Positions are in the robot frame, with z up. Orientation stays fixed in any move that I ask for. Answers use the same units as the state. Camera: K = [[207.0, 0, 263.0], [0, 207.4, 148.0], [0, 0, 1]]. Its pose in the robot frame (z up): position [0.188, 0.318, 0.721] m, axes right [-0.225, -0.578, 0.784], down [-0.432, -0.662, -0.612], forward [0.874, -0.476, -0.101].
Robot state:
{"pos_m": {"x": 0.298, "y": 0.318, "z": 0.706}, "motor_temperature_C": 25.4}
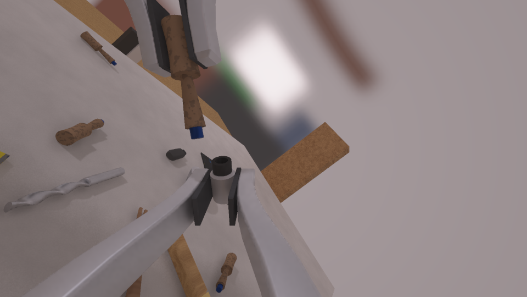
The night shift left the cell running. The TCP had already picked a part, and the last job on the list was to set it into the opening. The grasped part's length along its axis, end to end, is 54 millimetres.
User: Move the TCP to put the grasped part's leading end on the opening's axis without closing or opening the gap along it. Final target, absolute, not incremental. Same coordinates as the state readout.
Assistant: {"x": 0.297, "y": 0.312, "z": 0.714}

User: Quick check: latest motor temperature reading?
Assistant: 25.4 C

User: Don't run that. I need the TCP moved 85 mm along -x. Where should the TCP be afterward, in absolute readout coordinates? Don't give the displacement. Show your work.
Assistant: Now at {"x": 0.298, "y": 0.318, "z": 0.706}
Move by {"x": -0.085, "y": 0.000, "z": 0.000}
x: 0.298 - 0.085 = 0.213
y: 0.318 + 0.000 = 0.318
z: 0.706 + 0.000 = 0.706
Final answer: {"x": 0.213, "y": 0.318, "z": 0.706}
